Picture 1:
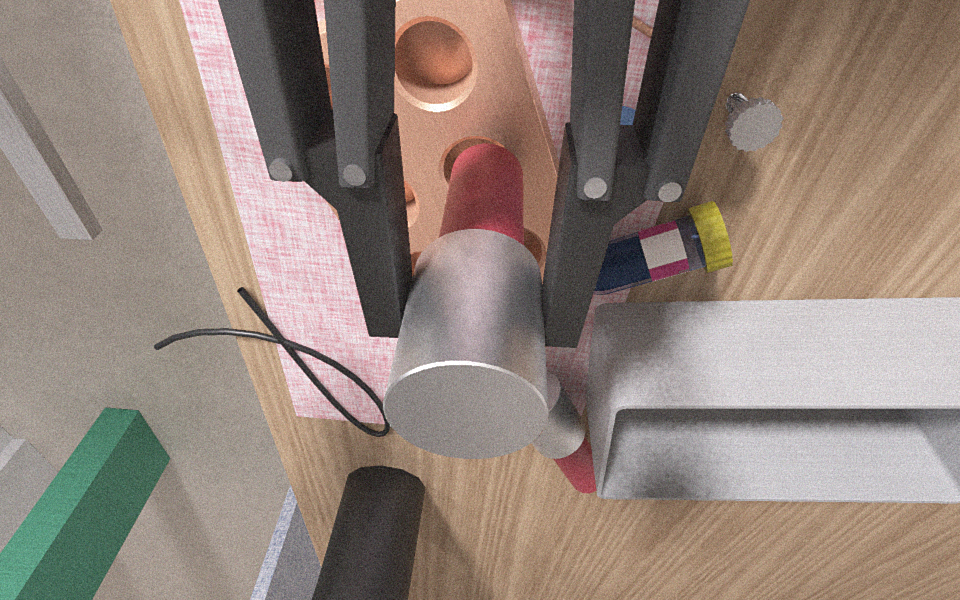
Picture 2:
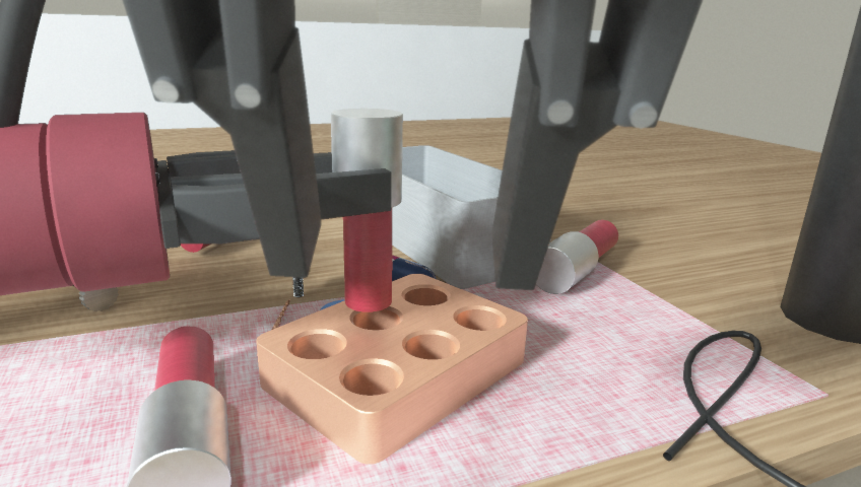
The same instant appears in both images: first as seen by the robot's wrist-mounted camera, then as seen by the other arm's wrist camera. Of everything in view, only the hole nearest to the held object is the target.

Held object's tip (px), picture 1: (487, 177)
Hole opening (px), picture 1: (477, 173)
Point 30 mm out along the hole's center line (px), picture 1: (472, 213)
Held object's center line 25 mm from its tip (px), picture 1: (484, 212)
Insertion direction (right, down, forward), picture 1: [0.04, -0.68, 0.73]
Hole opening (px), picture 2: (376, 316)
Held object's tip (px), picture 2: (368, 301)
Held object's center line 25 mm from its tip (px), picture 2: (368, 263)
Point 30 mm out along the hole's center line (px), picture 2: (376, 271)
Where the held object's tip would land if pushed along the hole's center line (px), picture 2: (368, 314)
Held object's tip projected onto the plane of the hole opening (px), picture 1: (488, 166)

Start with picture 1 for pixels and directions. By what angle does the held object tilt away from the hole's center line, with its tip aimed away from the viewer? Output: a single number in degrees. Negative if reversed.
0

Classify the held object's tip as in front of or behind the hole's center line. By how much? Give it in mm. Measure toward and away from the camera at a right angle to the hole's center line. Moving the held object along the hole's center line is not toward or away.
In front, 3.8 mm

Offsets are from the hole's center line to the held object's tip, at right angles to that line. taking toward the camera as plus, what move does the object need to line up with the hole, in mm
-3.8 mm

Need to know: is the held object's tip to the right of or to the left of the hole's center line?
Right

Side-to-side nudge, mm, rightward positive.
-4.2 mm

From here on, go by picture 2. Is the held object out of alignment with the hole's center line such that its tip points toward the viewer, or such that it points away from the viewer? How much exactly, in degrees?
0°

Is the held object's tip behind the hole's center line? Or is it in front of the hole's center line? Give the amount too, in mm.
Behind, 3.0 mm

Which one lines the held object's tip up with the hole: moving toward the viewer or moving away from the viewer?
Toward
